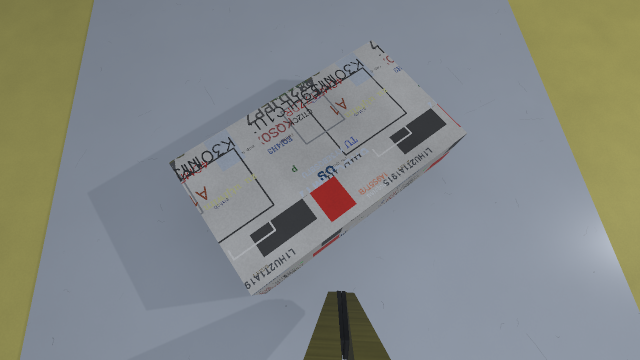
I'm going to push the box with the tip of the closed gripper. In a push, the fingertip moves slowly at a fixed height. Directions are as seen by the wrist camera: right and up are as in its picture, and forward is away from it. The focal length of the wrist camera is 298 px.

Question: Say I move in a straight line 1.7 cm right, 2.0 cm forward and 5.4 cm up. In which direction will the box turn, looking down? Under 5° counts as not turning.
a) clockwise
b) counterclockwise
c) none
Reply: b

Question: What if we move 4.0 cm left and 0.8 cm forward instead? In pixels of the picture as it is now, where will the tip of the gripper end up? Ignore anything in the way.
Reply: [252, 291]

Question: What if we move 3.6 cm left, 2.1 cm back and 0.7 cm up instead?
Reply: [245, 302]
